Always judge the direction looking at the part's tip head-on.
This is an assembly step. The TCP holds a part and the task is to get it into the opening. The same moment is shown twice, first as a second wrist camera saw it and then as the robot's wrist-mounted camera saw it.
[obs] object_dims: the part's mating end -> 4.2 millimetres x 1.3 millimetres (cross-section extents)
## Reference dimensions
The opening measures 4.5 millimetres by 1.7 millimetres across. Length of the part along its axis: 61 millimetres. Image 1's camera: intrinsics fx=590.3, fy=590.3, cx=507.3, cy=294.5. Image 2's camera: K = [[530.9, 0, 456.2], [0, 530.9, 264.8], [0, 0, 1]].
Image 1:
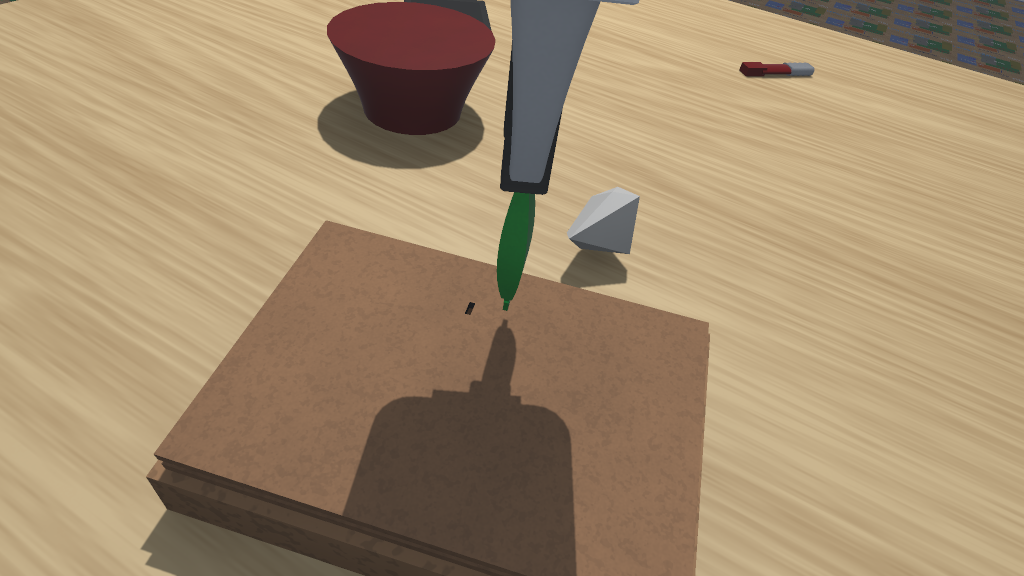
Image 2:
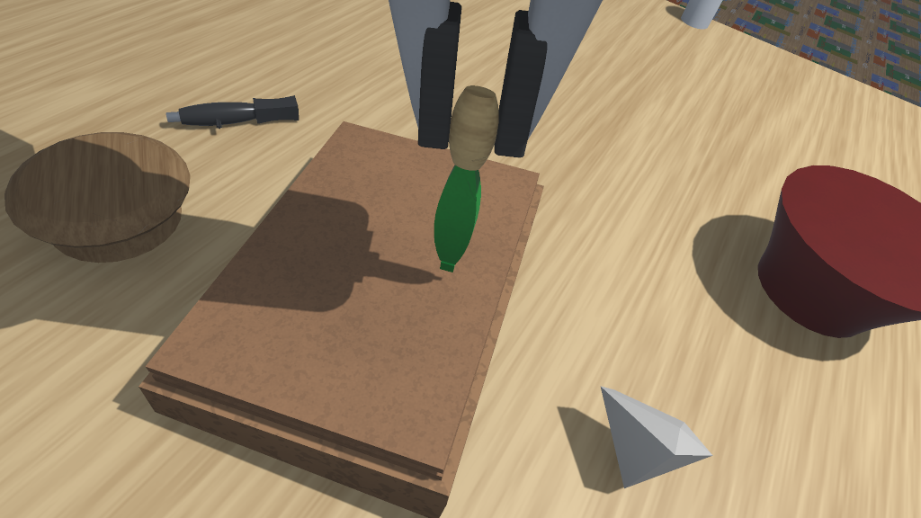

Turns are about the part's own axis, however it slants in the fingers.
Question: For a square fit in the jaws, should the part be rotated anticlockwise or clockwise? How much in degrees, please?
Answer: 10.7° clockwise
